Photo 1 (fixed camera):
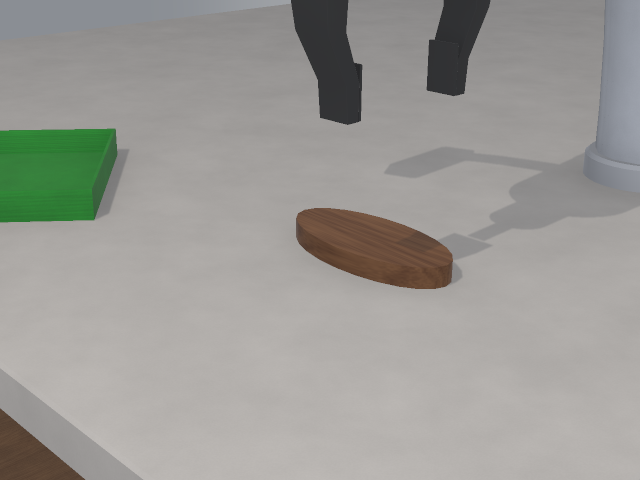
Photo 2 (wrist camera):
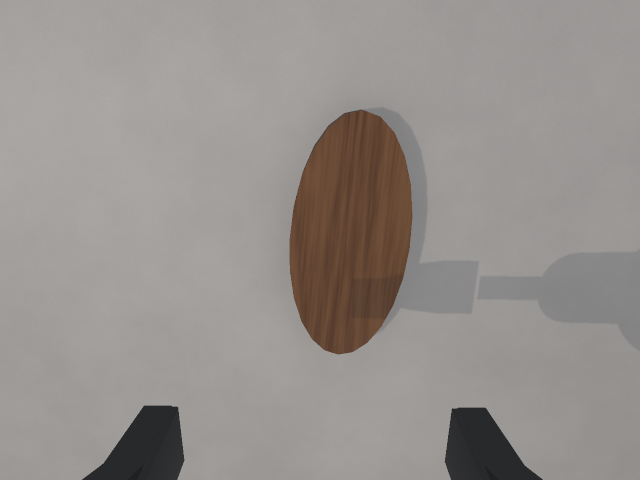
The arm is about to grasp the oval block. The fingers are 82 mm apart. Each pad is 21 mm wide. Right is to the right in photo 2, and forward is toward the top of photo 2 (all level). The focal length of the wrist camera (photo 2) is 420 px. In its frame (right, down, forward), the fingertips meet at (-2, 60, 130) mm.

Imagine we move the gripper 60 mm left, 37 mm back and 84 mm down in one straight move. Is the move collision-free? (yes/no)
yes

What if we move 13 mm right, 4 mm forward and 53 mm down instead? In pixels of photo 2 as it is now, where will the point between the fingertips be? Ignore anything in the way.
(345, 333)

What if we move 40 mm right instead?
(445, 433)

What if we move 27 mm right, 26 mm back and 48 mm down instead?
(378, 399)

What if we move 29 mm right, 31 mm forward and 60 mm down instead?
(384, 265)
